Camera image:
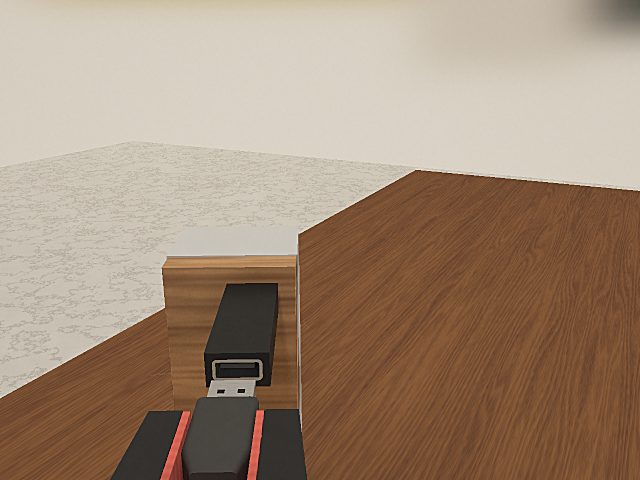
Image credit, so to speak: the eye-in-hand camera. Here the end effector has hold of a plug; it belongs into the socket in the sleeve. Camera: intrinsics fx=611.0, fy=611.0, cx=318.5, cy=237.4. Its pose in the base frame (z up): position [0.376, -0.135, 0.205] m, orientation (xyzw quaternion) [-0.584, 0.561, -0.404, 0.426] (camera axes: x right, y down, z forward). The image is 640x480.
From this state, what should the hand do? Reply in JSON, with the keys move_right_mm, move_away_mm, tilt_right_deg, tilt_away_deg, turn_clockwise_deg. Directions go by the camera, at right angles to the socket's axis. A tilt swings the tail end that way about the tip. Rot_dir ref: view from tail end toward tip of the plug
{"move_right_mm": 0.0, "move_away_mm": -0.2, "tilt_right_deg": 0, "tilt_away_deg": 0, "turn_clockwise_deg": 0}
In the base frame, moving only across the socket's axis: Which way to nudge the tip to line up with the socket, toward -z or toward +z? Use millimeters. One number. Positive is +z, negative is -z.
0.2
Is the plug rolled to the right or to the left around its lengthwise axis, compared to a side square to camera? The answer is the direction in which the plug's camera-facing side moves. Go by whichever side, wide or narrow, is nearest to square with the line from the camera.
left
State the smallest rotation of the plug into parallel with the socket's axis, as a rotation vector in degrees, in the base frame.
[0, 0, 0]
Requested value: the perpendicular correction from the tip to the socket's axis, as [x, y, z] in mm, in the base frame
[0.0, 0.0, 0.2]
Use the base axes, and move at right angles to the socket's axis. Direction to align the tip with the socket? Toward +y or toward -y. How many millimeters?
0.0 mm
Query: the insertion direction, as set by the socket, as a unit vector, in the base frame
[1.00, 0.06, 0.00]
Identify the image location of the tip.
(234,386)
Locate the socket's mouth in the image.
(237,370)
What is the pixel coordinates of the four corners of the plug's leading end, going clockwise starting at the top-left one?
(211,379), (255,379), (256,393), (212,394)
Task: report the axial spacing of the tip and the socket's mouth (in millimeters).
8.5 mm
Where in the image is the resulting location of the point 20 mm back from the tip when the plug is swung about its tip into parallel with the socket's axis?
(224,432)
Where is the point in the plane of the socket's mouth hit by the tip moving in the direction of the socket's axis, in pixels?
(237,370)
